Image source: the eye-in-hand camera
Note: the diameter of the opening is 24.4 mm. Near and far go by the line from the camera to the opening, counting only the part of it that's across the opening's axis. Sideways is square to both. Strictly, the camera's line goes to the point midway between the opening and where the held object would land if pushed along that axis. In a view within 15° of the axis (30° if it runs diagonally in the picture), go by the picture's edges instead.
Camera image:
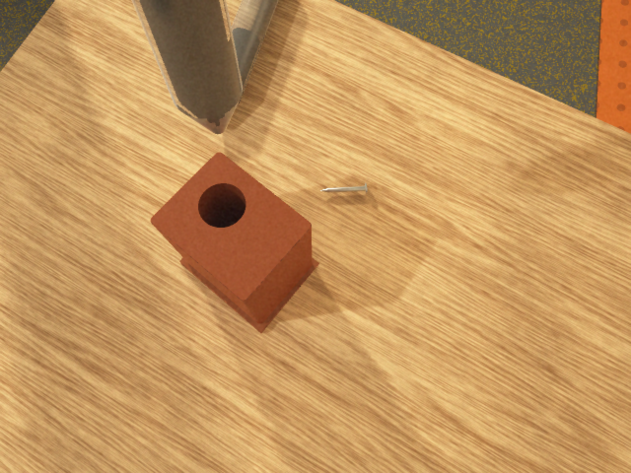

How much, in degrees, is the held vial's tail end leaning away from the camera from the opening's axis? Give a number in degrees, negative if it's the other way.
+4
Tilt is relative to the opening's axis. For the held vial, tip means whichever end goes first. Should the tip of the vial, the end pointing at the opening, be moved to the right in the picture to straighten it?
Yes
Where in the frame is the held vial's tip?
(218, 127)
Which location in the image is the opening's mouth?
(222, 205)
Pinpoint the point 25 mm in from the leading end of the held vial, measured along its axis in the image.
(204, 82)
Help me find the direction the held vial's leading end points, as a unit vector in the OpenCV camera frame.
[0.00, 0.39, 0.92]
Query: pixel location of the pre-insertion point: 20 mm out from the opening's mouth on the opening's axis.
(214, 189)
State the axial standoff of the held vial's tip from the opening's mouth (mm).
71
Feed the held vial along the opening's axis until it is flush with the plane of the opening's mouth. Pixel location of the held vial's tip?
(244, 200)
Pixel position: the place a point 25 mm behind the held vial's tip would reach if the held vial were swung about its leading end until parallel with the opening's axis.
(204, 87)
